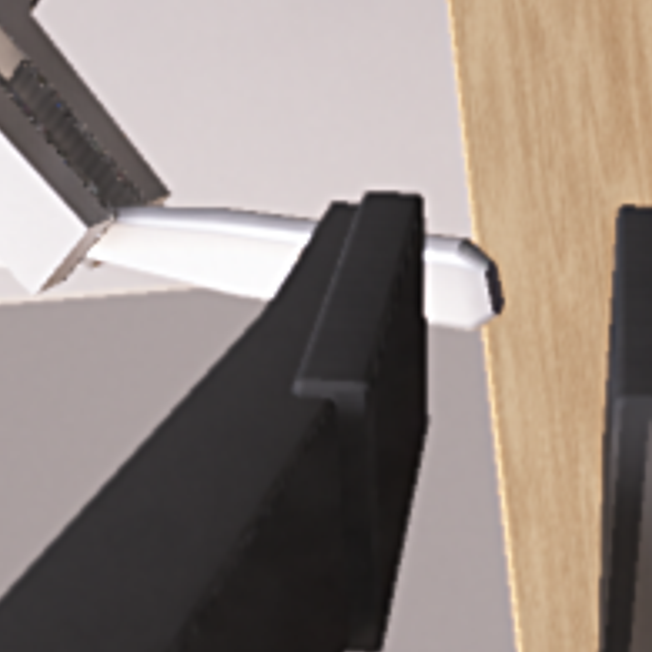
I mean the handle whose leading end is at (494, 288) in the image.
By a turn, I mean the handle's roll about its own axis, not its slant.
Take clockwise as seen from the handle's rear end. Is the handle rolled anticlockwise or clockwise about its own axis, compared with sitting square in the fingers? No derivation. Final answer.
Clockwise
